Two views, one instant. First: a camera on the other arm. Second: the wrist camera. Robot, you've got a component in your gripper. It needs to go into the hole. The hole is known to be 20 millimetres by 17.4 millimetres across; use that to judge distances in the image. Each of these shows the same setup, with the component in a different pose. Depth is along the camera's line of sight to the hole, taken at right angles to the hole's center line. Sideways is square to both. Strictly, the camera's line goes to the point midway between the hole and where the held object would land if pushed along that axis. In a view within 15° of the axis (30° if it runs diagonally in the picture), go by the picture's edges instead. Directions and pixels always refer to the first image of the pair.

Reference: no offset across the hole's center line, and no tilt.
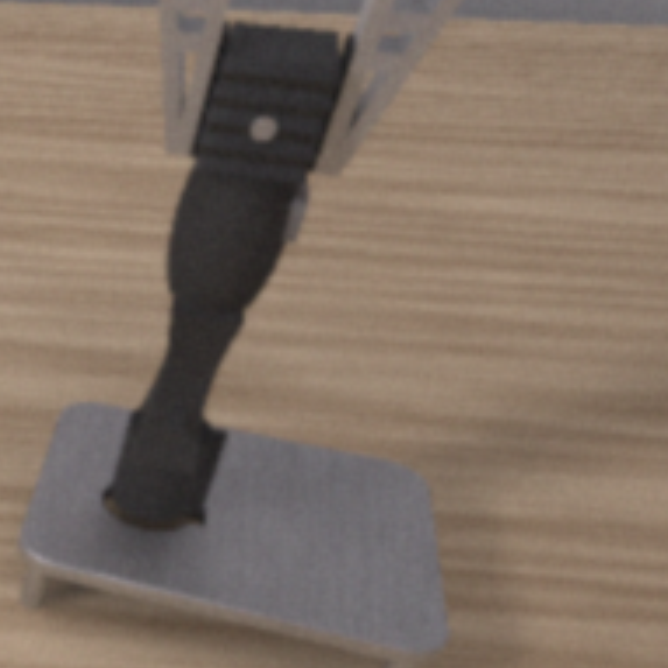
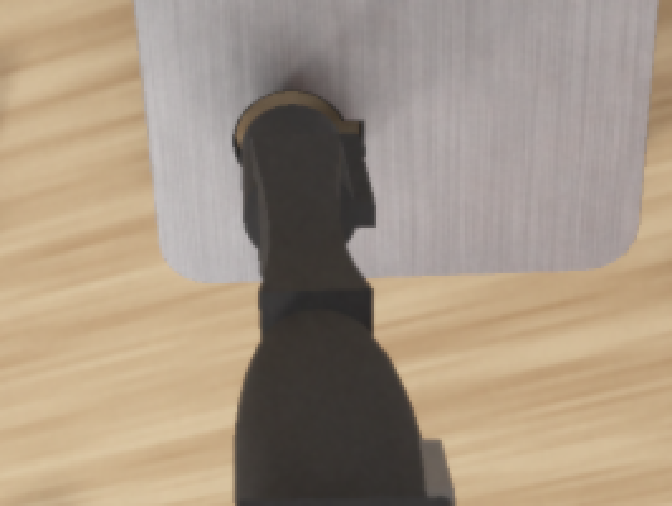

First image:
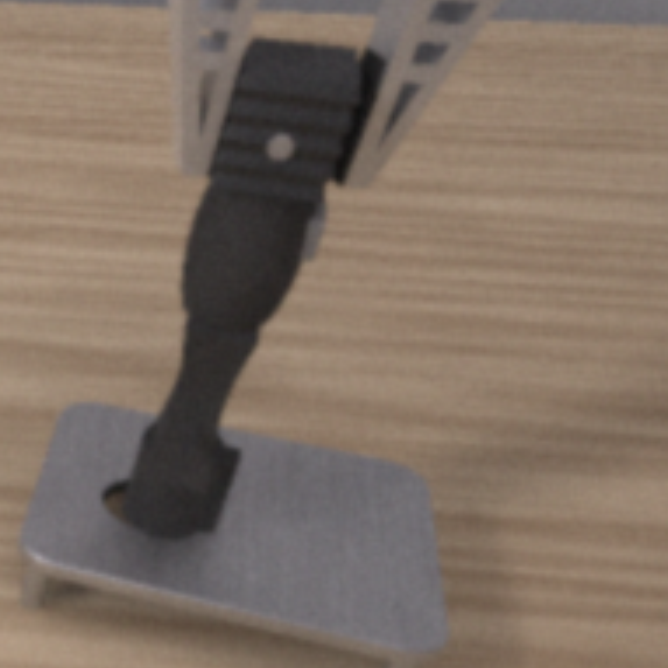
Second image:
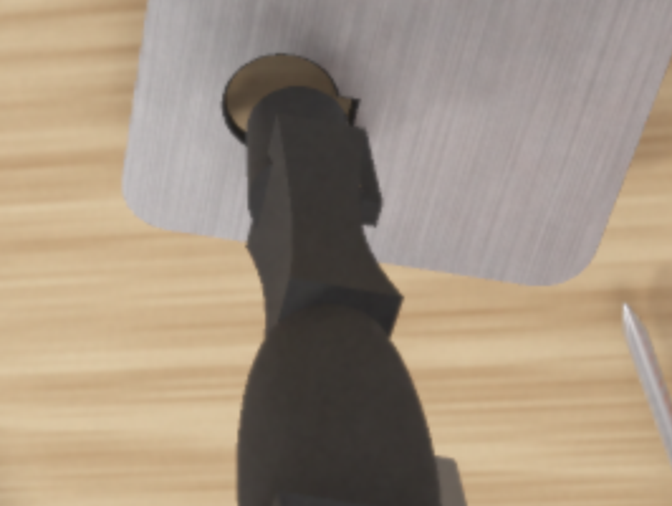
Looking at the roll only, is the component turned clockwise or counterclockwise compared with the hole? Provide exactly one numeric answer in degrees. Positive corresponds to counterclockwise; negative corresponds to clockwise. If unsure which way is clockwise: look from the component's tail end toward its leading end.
-1

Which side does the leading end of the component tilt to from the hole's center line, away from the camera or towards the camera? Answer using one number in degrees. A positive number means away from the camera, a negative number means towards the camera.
0

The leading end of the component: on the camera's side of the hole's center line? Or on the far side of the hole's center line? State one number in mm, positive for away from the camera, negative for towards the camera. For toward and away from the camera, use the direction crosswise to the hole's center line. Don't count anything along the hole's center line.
-3.2

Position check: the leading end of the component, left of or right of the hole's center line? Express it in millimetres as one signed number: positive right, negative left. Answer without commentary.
3.4

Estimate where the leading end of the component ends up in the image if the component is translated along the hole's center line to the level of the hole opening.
x=161, y=517

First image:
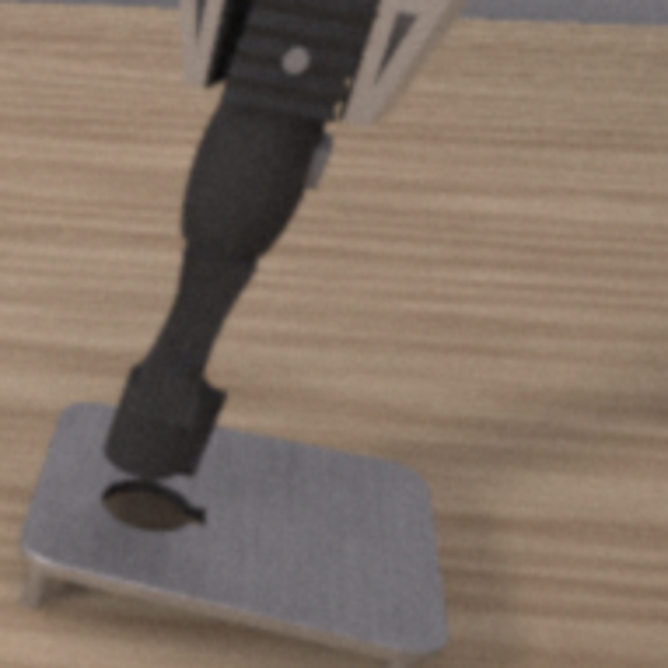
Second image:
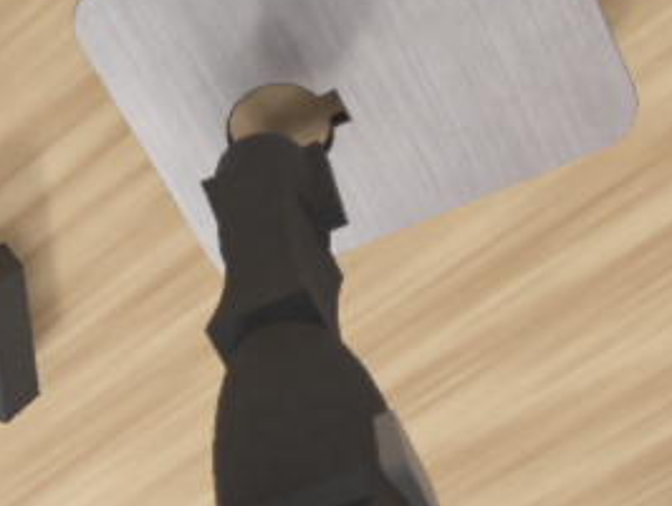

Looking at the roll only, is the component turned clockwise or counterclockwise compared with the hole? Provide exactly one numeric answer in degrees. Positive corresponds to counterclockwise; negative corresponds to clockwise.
-2

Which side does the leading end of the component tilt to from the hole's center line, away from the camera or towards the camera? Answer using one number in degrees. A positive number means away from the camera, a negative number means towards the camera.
-3

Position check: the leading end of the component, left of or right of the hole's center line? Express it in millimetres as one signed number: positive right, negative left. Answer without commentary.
-3.6

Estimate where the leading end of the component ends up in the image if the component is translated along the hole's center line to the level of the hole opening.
x=129, y=500
